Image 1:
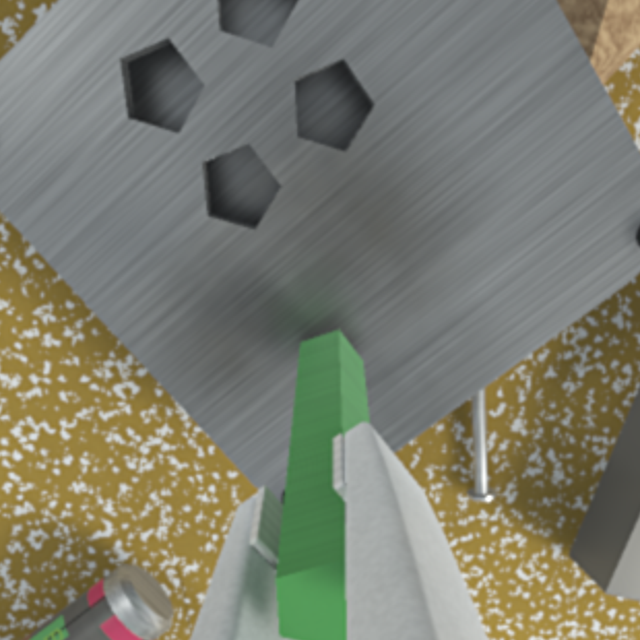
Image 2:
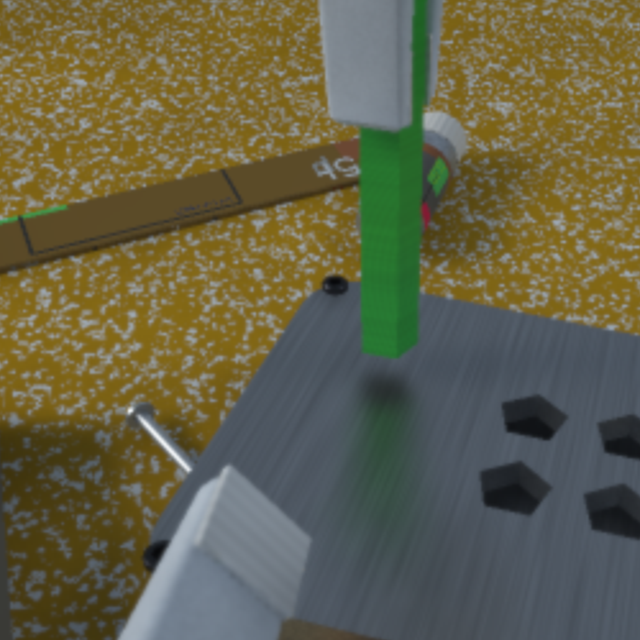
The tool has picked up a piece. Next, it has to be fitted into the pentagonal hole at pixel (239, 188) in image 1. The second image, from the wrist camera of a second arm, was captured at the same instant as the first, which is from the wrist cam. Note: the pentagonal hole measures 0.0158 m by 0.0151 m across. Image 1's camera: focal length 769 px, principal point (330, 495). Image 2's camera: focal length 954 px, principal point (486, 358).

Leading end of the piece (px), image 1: (328, 361)
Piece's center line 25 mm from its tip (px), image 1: (328, 409)
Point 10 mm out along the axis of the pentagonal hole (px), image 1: (235, 191)
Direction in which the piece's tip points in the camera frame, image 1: [0.00, -0.50, 0.87]
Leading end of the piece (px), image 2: (387, 343)
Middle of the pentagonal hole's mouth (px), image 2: (533, 417)
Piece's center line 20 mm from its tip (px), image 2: (387, 266)
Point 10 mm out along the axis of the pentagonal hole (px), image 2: (538, 383)
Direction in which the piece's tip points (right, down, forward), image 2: [-0.06, 0.83, 0.55]
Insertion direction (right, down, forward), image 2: [-0.09, 0.78, 0.62]
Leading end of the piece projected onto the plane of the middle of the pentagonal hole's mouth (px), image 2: (386, 366)
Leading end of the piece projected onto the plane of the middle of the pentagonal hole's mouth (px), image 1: (327, 352)
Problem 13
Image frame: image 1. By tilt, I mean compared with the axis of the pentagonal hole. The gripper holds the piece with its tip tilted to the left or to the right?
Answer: The tip is tilted to the right.
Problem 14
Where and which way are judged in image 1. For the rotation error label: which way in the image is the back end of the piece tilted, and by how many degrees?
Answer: Left, 2°
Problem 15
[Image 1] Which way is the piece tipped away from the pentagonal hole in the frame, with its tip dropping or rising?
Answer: rising
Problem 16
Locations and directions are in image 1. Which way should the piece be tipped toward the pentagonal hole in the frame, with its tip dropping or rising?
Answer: dropping
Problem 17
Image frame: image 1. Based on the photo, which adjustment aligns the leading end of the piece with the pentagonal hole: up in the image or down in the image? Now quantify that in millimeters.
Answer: 33 mm up
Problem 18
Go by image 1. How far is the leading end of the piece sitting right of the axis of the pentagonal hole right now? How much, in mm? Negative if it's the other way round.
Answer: 17
